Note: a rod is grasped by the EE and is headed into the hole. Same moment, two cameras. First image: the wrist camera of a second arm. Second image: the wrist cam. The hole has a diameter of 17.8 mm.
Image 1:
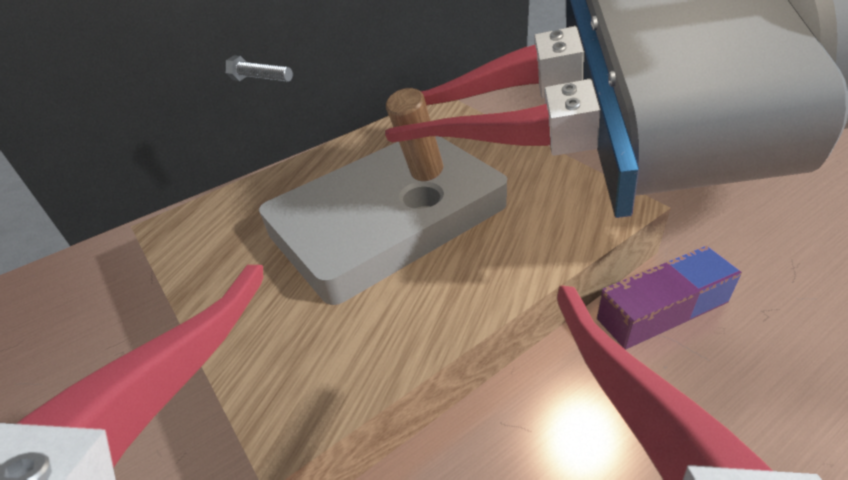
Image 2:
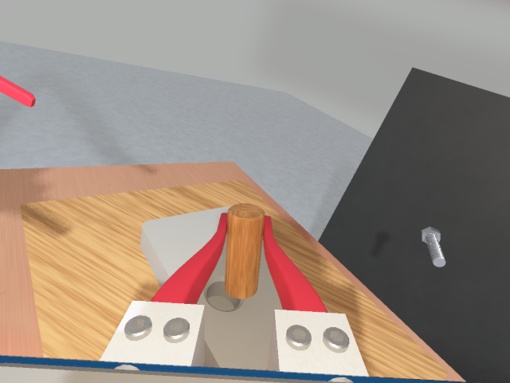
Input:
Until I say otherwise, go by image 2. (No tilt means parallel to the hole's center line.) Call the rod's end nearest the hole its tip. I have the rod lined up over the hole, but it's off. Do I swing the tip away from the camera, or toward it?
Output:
Away from the camera.
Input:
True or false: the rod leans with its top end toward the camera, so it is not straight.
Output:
False
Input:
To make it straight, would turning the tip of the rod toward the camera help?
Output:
No
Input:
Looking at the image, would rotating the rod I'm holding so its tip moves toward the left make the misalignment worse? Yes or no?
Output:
No
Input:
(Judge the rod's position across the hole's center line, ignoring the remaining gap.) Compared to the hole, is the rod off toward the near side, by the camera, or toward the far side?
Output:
Toward the near side, 2.0 mm.
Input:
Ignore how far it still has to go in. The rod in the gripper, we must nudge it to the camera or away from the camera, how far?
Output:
Away from the camera, 2.0 mm.
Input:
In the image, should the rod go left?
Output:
Yes
